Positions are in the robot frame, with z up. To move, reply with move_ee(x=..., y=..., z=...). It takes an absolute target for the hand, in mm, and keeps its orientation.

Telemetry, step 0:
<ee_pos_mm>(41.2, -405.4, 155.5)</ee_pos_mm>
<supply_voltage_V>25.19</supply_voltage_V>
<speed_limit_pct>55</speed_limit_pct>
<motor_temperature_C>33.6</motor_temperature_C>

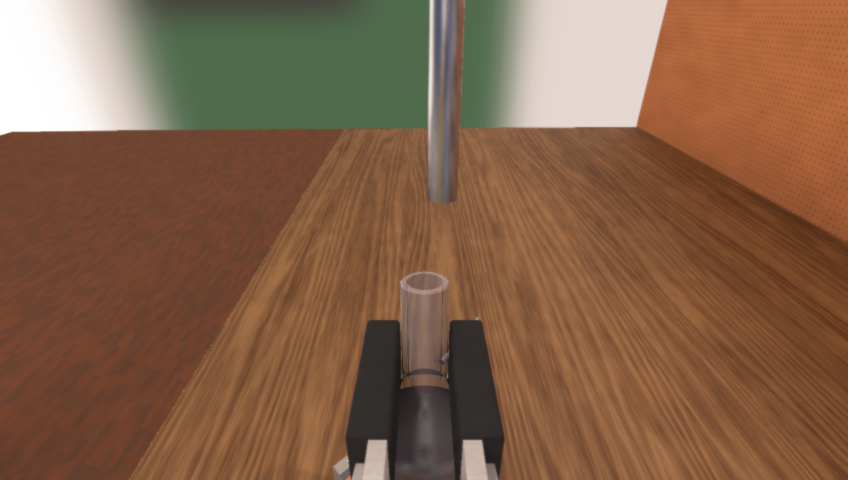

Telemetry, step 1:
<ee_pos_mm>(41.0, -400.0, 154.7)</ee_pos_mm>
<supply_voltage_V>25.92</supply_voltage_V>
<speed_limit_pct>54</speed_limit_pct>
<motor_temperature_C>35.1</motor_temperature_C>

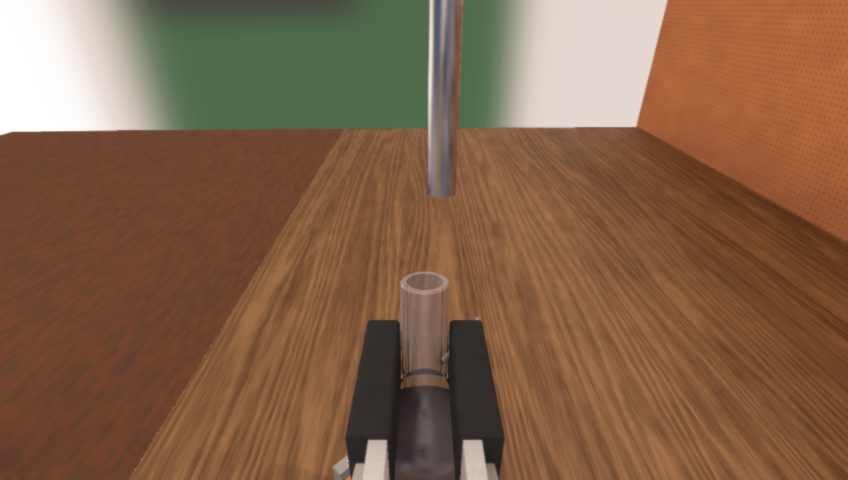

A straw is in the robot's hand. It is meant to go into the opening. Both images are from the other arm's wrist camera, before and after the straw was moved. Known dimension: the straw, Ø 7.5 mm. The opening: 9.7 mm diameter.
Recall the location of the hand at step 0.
(41.2, -405.4, 155.5)
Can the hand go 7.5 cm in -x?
move_ee(x=-34.0, y=-400.0, z=154.7)
